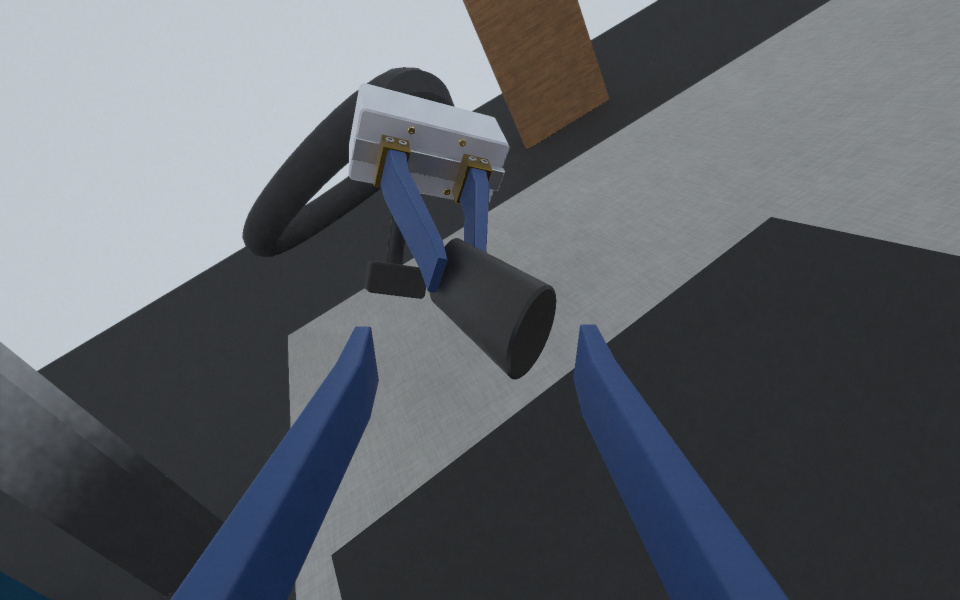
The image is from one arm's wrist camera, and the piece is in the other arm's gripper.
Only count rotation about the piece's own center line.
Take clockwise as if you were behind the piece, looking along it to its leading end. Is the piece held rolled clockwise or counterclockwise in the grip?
counterclockwise
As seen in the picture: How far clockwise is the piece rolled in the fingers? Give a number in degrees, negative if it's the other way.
+9
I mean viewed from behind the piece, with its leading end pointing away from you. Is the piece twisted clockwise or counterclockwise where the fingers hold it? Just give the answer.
counterclockwise
